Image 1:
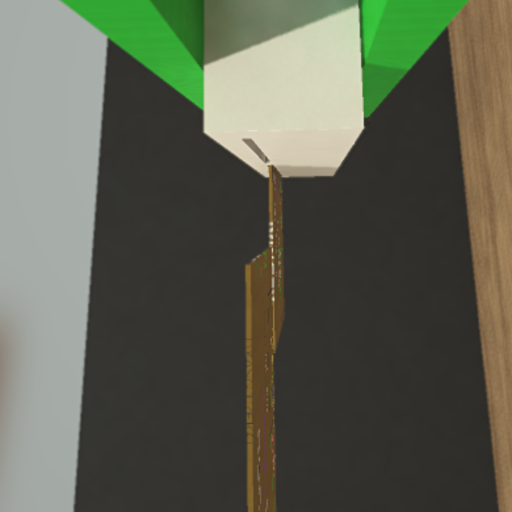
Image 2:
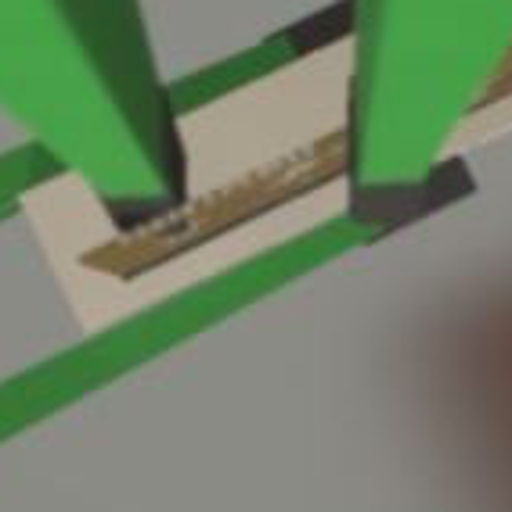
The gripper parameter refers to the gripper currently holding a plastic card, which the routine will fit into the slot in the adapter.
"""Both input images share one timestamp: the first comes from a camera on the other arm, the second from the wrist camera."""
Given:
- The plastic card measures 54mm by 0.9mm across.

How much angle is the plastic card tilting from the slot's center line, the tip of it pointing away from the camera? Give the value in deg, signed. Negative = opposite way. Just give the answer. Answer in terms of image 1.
0.4
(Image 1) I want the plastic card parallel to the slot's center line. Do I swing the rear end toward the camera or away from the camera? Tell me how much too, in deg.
away, 0.4°
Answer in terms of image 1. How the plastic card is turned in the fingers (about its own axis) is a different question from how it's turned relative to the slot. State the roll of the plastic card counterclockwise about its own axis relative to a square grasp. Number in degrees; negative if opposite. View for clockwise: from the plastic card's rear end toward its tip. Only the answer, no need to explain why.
23.4
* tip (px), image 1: [261, 253]
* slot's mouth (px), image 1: [259, 153]
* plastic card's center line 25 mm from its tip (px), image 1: [263, 372]
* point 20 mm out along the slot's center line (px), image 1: [260, 242]
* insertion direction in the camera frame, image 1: [-0.02, -0.99, 0.16]
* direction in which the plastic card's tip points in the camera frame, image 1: [-0.02, -0.99, 0.17]
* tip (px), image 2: [274, 198]
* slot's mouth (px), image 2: [267, 207]
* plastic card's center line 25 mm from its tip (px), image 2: [283, 186]
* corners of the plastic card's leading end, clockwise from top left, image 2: [125, 268], [418, 124], [421, 129], [128, 273]
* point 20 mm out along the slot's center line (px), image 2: [274, 199]
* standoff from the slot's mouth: 2.24 cm
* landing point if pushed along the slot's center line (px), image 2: [266, 207]
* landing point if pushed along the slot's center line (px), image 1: [260, 153]
